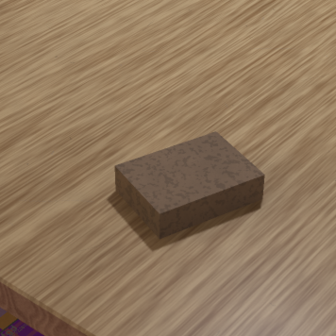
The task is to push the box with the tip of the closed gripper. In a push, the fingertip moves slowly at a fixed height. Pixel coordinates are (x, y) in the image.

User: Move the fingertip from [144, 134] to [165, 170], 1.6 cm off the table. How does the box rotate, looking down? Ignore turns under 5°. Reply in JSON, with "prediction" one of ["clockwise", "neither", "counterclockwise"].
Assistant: {"prediction": "counterclockwise"}
